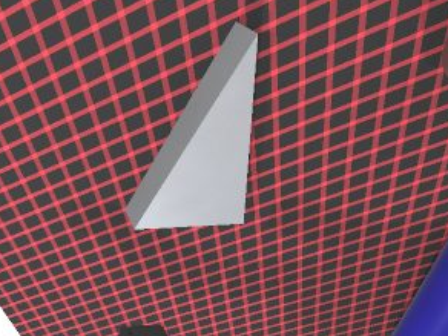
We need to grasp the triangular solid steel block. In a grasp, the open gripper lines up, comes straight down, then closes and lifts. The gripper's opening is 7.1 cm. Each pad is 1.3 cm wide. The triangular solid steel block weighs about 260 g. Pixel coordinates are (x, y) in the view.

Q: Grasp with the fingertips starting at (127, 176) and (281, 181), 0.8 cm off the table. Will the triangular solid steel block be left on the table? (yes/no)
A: no
